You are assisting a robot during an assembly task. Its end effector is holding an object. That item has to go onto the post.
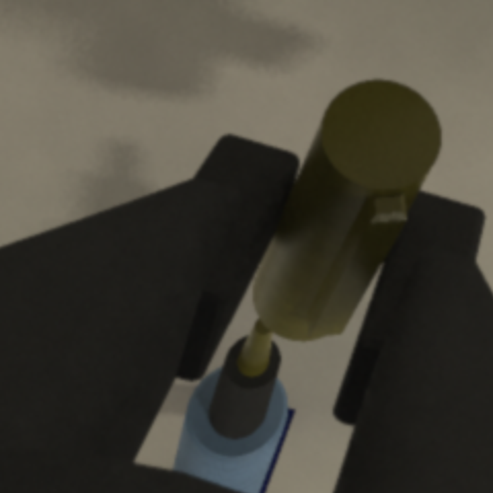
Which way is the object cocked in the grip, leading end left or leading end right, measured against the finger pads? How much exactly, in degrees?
5° left

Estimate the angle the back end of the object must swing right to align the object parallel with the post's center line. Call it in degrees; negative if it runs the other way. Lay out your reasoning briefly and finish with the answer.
Leading end at (304, 291)
30 mm back along its center line: (368, 160)
If it were straight, that would be at (351, 154)
The difference has a component of 18.4 px right
At about 10.91 px/mm, that's 18.4 / 10.91 = 1.7 mm
Its back end leans asin(1.7 / 30) = 3° that way, so its leading end points left
Answer: -3

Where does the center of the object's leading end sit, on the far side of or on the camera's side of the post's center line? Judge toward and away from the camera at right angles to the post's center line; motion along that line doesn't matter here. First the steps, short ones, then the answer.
Leading end at (304, 291), post at (264, 325)
Gap along the axis ≈ 16.0 mm
Pushed straight on, it lands at (284, 349)
Its miss has a component of 19.7 px towards the camera
Scale that way ≈ 8.79 px/mm
Offset = 19.7 / 8.79 = 2.2 mm
Answer: Camera's side

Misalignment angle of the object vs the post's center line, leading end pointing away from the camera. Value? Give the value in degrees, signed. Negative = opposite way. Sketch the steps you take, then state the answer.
If it were straight, the object would be seen about 24° from end-on
It's seen about 24° from end-on
Its back end leans 24 - 24 = 0°
Answer: 0

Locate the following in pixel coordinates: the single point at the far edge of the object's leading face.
(319, 244)

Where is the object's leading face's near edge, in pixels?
(288, 341)

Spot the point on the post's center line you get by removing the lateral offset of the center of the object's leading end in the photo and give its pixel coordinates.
(282, 265)
